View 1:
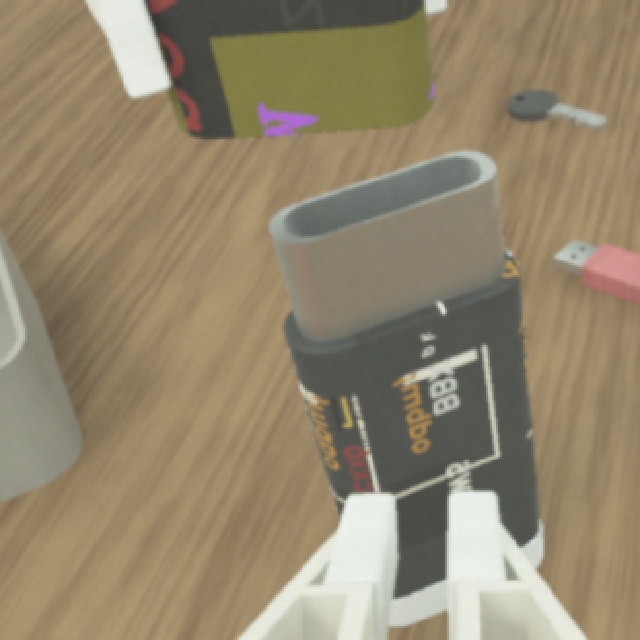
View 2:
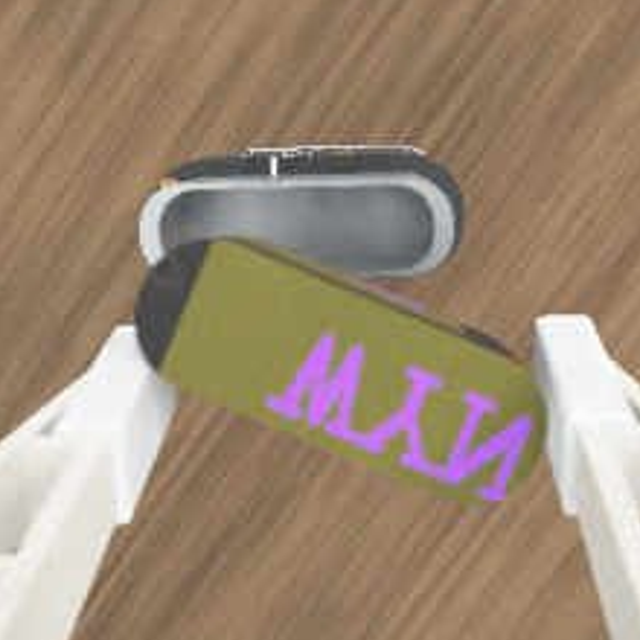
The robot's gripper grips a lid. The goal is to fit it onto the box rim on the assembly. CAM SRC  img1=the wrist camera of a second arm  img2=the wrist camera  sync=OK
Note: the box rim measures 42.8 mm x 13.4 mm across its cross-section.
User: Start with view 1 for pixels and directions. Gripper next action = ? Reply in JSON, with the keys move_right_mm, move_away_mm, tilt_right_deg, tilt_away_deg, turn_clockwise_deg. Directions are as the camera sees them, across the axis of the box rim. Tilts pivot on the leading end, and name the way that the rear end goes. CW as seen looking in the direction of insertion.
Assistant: {"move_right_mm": 10.5, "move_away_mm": -11.9, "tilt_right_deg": -2, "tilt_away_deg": 4, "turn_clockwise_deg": -24}

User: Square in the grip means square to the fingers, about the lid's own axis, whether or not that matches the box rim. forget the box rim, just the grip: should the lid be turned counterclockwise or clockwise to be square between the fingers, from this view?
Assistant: counterclockwise

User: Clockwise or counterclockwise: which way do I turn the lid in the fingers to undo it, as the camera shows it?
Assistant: counterclockwise
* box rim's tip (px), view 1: (384, 195)
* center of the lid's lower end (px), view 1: (306, 108)
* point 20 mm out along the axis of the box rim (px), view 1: (364, 88)
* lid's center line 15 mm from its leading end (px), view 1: (289, 26)
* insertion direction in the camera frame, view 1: [0.11, 0.69, 0.72]
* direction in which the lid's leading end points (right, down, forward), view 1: [0.08, 0.64, 0.76]
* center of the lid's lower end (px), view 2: (351, 347)
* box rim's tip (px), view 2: (296, 230)
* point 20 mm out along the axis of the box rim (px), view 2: (284, 243)
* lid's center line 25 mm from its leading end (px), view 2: (341, 371)
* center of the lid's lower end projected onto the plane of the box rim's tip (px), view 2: (354, 330)
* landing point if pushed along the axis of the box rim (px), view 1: (321, 174)

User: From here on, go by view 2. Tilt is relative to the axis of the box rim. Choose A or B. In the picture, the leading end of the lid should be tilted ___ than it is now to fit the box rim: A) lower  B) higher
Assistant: B
